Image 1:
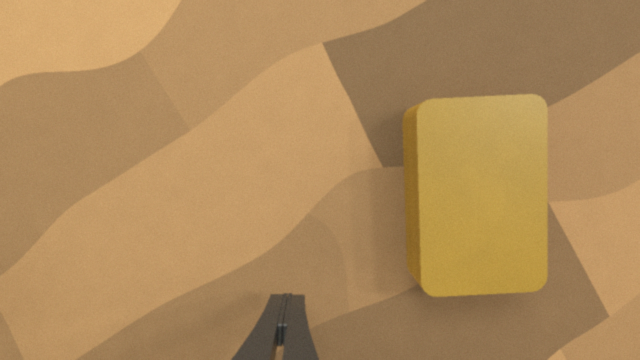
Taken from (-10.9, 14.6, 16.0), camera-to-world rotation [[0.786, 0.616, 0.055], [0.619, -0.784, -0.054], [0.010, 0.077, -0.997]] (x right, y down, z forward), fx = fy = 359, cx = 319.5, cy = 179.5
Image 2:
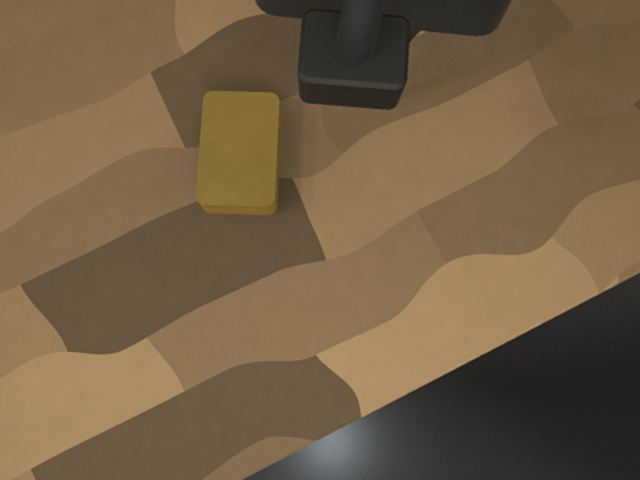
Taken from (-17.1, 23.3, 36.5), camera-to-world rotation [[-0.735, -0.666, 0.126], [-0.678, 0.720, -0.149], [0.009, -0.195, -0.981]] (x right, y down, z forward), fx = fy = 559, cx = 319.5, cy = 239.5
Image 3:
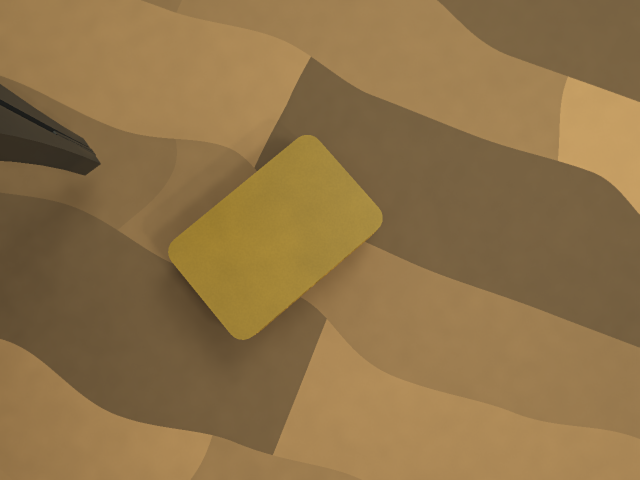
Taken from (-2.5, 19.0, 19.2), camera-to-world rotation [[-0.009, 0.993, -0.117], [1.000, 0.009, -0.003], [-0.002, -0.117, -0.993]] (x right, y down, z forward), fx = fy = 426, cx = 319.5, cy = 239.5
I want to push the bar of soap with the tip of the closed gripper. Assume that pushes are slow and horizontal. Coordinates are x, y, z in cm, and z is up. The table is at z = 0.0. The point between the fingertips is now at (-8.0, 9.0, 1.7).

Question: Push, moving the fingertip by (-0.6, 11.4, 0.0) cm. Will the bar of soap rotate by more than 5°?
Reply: Yes

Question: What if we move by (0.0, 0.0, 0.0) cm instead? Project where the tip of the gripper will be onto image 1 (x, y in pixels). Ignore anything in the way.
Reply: (287, 302)
